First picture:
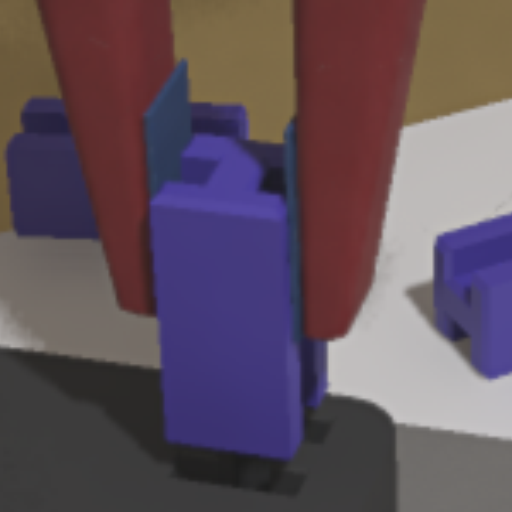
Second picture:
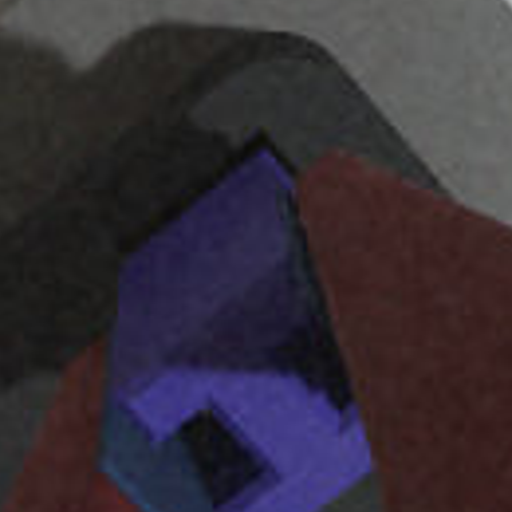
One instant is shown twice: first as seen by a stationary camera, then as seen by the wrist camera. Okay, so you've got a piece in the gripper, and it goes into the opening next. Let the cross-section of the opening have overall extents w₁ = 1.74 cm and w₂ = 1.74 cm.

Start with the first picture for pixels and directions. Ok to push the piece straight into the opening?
Yes. It's lined up and straight, so guide it straight in.
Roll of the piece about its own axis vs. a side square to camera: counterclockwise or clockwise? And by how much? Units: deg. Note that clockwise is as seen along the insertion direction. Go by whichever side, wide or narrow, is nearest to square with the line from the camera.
Clockwise, 19°
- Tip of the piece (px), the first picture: (248, 419)
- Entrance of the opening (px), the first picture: (250, 447)
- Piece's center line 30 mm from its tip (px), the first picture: (238, 226)
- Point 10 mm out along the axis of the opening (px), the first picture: (247, 385)
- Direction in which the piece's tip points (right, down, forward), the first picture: [0.08, 0.80, 0.59]
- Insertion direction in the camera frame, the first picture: [0.08, 0.80, 0.59]
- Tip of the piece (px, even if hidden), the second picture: (251, 270)
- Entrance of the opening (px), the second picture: (248, 255)
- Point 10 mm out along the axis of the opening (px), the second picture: (252, 285)
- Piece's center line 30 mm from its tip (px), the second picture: (267, 377)
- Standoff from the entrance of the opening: 5 mm
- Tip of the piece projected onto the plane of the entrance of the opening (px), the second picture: (249, 257)
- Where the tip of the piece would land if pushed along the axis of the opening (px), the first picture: (250, 447)
